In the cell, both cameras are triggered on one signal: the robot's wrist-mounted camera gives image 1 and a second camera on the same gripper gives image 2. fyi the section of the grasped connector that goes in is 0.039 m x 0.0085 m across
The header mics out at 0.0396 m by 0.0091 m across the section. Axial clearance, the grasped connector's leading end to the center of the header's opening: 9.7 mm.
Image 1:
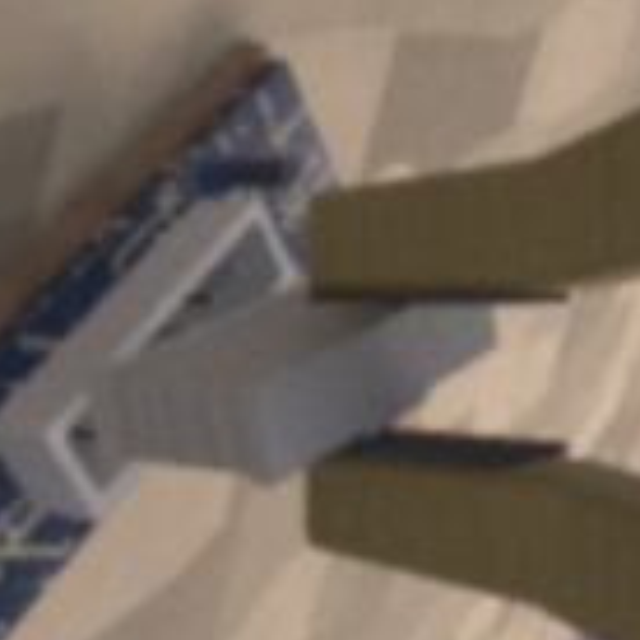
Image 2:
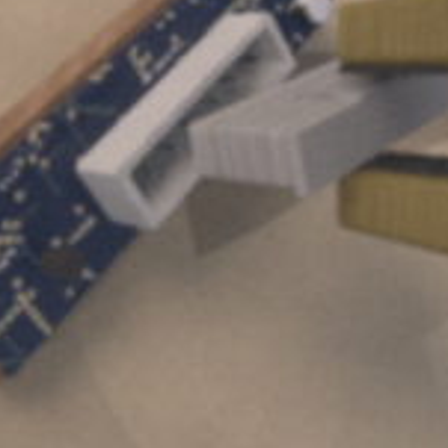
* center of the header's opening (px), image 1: [184, 347]
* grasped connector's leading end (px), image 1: [219, 356]
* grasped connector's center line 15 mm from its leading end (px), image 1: [330, 362]
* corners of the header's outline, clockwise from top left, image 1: [256, 215], [284, 275], [100, 498], [62, 435]
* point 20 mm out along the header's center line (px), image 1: [322, 353]
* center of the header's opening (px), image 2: [215, 113]
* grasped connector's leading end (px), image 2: [276, 111]
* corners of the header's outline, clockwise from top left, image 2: [267, 24], [287, 63], [155, 215], [127, 173]
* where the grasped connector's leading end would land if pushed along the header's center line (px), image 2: [235, 109]
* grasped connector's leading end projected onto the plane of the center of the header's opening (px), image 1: [155, 353]
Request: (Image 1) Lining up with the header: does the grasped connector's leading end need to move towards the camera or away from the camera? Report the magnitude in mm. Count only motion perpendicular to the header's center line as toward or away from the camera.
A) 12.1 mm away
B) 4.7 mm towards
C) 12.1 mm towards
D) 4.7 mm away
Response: D
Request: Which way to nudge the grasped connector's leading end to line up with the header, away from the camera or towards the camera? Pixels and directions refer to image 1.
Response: away
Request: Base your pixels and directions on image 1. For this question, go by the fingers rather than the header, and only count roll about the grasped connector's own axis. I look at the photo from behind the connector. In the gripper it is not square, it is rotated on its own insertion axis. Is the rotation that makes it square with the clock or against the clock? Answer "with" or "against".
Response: with
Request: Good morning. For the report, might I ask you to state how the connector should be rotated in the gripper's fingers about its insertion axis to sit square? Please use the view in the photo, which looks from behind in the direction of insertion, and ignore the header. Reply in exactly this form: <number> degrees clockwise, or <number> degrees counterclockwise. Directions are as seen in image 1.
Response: 15 degrees clockwise
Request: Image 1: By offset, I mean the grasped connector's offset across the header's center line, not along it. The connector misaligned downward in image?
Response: Yes
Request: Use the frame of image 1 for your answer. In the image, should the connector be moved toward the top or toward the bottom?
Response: Top
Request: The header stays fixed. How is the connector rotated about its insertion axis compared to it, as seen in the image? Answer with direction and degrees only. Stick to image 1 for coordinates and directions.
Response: clockwise 22 degrees
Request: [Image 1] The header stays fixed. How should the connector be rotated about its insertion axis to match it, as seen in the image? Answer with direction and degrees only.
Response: counterclockwise 22 degrees
